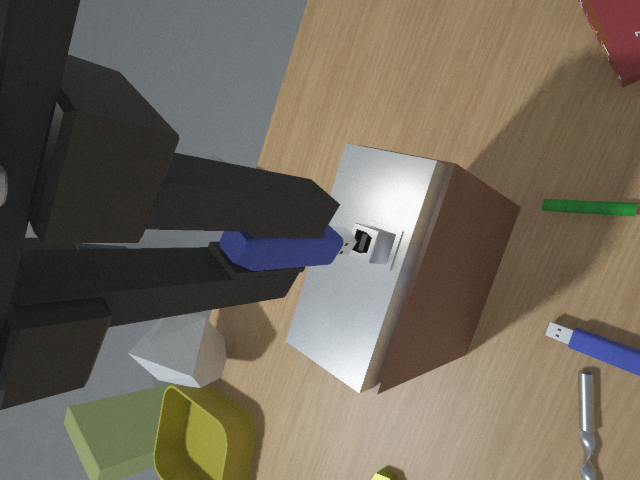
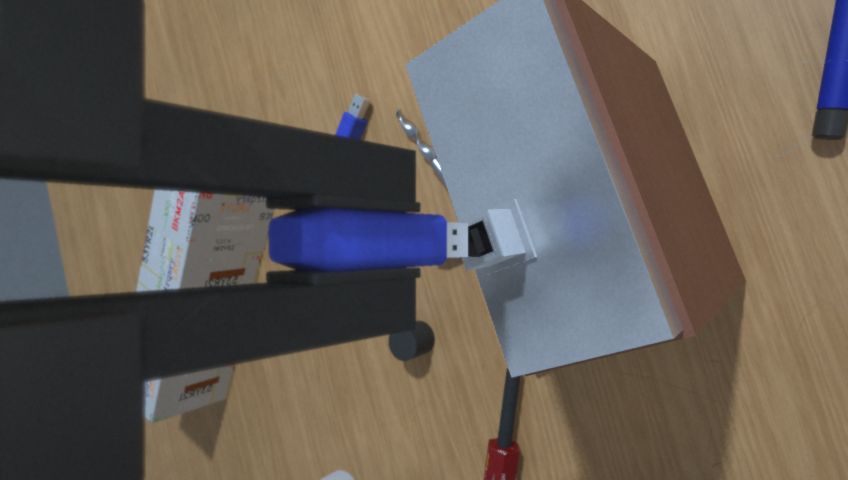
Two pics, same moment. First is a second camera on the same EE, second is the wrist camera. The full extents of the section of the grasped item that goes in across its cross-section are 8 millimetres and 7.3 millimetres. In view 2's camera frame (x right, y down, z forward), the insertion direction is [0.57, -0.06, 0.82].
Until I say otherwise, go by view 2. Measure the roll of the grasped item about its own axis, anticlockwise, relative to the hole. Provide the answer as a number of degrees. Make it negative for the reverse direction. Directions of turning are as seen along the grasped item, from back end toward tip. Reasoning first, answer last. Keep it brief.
Across its tip, its midline runs from (456, 223) to (456, 256)
Matched to the hole, that would run from (451, 224) to (460, 255)
So it's rolled about 20° clockwise
Final answer: -20
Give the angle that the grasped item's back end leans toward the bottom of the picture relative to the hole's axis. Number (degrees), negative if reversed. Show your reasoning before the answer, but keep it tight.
Tip at (456, 240)
50 mm back along its center line: (289, 239)
If it were straight, that would be at (301, 257)
The difference has a component of 18.8 px toward the top of the picture
At about 5.84 px/mm, that's 18.8 / 5.84 = 3.2 mm
Its back end leans asin(3.2 / 50) = 4° that way, so its tip points toward the bottom of the picture
Final answer: -4
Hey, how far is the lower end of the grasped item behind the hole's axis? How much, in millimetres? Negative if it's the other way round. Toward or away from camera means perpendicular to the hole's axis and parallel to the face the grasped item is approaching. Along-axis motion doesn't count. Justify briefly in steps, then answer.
View 2: tip at (456, 240), hole at (475, 240)
View 1: tip at (346, 242), hole at (361, 242)
Let g be the gap along the axis, d the offset away from view 2's camera, and s the offset downward in view 2
s ≈ -0.8 mm
In view 2 it looks 4.7 mm out along the axis: 0.5 g + 0.87 d = 4.7
In view 1 it looks 5.4 mm out along the axis: 0.55 g - 0.76 d - 0.35 s = 5.4
Solving: g = 9.3 mm, d = 0.0 mm
Final answer: 0.0
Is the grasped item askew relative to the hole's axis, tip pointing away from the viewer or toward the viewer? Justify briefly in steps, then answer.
Tip at (456, 240)
50 mm back along its center line: (289, 239)
If it were straight, that would be at (301, 257)
The difference has a component of 11.3 px away from the viewer
At about 4.04 px/mm, that's 11.3 / 4.04 = 2.8 mm
Its back end leans asin(2.8 / 50) = 3° that way, so its tip points toward the viewer
Final answer: Toward
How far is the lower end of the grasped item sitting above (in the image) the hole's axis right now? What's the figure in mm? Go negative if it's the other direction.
+0.8
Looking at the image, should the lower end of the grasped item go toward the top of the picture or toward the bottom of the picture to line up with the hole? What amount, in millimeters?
Down, 0.8 mm
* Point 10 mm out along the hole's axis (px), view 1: (346, 240)
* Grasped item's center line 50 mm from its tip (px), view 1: (235, 242)
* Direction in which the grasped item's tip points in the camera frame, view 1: [0.62, 0.00, 0.78]
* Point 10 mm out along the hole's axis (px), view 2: (455, 243)
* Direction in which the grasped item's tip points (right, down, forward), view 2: [0.62, 0.00, 0.78]
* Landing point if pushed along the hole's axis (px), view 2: (475, 237)
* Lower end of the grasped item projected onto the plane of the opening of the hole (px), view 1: (360, 244)
